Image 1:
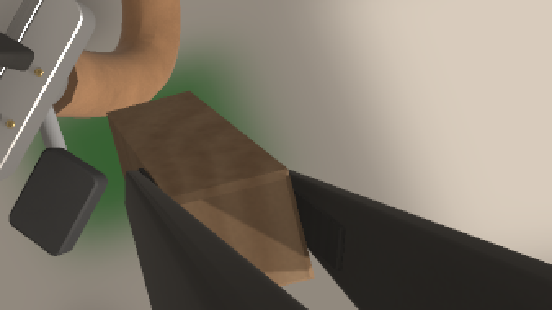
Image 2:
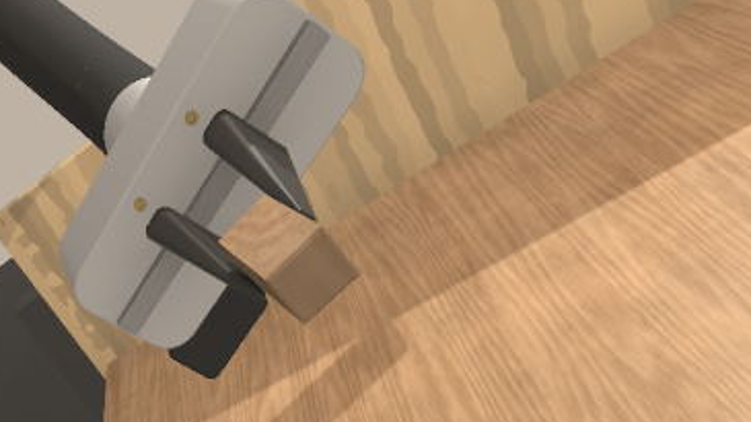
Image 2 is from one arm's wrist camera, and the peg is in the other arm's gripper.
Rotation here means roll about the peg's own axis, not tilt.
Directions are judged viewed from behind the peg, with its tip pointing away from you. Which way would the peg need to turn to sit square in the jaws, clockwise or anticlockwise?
Clockwise
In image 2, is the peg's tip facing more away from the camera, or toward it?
Toward
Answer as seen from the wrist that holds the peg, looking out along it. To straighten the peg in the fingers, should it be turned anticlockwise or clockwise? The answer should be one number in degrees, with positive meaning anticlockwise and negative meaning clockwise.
-15
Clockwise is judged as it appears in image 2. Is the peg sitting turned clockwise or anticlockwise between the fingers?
Clockwise
